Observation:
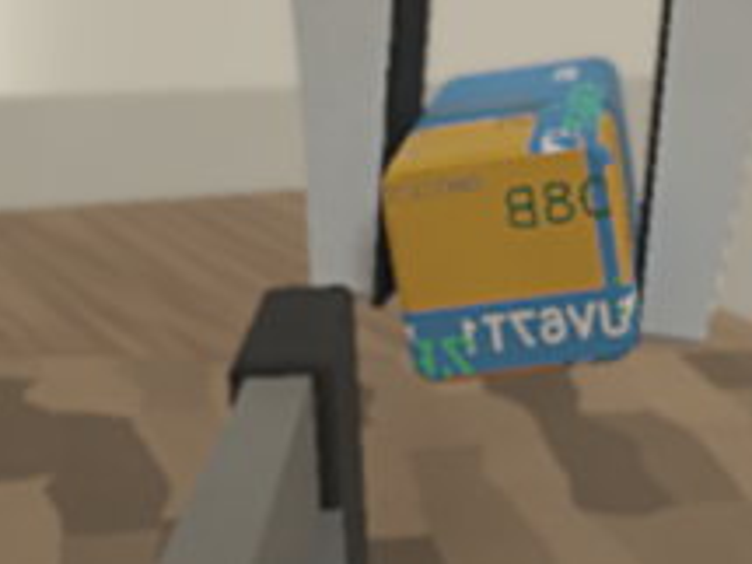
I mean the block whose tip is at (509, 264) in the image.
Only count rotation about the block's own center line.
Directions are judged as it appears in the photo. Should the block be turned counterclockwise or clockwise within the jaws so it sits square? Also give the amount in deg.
14° clockwise
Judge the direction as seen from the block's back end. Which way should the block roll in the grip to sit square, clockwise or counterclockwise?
Counterclockwise
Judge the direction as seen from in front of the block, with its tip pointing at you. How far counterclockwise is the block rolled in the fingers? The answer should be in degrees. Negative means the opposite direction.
14
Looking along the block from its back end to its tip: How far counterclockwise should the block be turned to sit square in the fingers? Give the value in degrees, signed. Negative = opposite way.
14
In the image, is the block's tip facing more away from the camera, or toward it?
Toward
